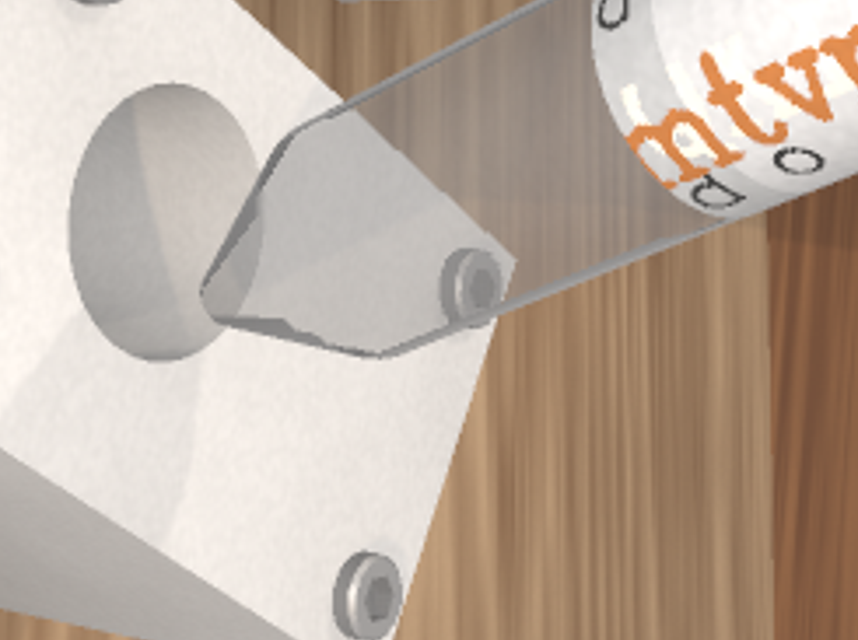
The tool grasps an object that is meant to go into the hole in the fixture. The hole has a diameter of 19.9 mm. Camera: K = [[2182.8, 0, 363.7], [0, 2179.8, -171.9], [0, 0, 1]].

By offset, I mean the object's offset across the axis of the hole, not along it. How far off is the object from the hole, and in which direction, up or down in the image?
5 mm down
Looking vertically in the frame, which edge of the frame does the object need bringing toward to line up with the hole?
The top edge
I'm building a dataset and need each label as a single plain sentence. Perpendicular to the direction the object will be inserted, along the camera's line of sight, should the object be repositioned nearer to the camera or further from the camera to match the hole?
It should be repositioned nearer to the camera.
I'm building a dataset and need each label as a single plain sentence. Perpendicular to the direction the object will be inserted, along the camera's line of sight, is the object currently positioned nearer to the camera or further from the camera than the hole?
It is positioned further from the camera.
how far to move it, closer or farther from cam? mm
closer, 3 mm
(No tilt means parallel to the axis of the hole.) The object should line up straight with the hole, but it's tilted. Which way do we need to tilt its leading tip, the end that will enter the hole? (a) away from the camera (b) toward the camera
b
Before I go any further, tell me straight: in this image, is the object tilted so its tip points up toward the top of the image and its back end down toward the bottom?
No
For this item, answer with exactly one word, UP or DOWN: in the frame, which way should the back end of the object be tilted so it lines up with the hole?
DOWN
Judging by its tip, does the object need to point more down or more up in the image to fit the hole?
up
